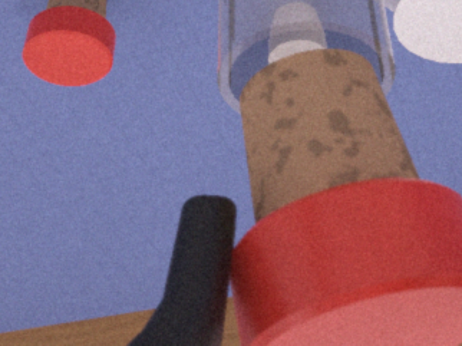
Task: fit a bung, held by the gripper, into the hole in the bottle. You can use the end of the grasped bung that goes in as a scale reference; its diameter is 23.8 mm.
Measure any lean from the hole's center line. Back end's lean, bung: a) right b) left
a
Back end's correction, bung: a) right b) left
b
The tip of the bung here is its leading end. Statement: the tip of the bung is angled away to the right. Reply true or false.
false
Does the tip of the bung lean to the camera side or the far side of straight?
It leans to the camera side, by 4°.
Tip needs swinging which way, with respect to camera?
Away from the camera.
